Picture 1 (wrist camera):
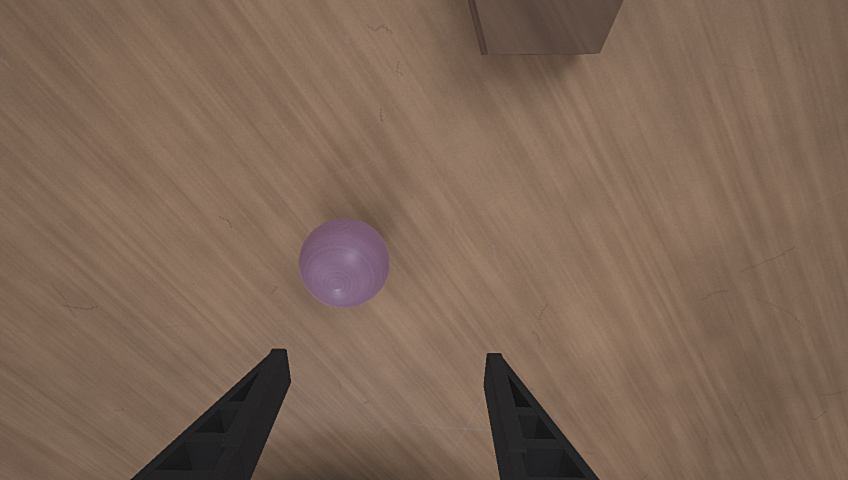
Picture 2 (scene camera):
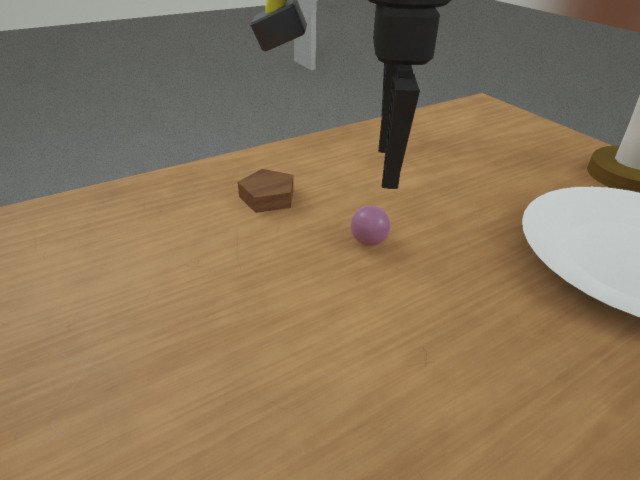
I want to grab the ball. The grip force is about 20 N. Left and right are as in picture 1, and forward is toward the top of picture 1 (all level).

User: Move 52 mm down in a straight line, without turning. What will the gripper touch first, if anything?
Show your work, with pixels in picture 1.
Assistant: Path of the gripper's tip: (387, 367) to (397, 284)
Height above the table: 67 mm to 15 mm
After 34 mm, a finger hits the ball at (313, 292).
Answer: The ball
